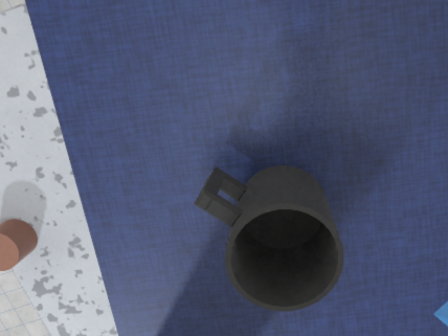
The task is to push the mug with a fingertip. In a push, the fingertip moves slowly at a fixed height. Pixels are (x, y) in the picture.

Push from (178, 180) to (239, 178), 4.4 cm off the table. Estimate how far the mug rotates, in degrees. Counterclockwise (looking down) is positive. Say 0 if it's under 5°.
-31
